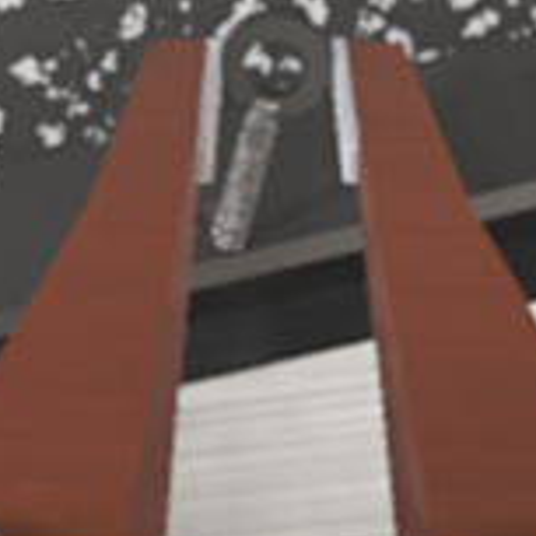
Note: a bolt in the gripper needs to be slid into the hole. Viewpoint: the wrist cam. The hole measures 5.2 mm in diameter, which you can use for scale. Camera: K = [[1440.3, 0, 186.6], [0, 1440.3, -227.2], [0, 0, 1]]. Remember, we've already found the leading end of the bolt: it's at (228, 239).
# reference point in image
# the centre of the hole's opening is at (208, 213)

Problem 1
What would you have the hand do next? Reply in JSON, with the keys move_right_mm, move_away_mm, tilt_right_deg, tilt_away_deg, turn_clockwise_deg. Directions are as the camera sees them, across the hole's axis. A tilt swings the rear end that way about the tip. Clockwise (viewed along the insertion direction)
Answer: {"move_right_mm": -1.4, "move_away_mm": 10.2, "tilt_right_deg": -29, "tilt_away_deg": 10, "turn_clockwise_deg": 0}
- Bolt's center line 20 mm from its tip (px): (268, 95)
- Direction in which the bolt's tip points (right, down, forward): [-0.23, 0.94, 0.26]
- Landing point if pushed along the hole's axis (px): (230, 246)
